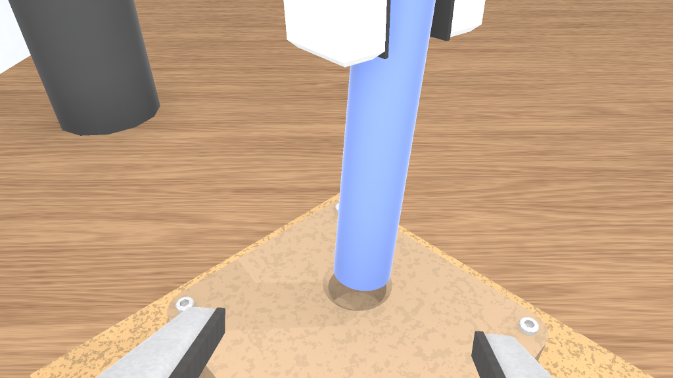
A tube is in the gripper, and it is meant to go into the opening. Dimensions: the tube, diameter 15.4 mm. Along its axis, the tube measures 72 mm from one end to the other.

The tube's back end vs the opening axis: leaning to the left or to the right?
right
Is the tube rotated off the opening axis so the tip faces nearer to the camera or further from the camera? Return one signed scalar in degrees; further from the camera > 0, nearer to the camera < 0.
-7
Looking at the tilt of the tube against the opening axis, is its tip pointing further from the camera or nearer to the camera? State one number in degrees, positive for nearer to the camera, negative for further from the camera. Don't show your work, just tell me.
7
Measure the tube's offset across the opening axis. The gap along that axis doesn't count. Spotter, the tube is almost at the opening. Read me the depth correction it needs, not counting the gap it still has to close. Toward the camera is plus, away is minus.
-5.7 mm
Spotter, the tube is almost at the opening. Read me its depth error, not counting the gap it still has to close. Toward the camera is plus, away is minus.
+5.7 mm
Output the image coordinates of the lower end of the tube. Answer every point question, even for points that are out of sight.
(361, 271)
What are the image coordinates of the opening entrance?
(357, 282)
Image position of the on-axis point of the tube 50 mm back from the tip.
(384, 90)
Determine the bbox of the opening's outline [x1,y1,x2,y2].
[328, 261, 386, 306]
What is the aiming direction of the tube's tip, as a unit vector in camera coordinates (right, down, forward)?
[-0.07, 0.87, 0.49]
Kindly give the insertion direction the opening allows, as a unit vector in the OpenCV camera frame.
[0.01, 0.81, 0.59]
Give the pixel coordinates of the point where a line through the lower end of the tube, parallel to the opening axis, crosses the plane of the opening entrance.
(360, 298)
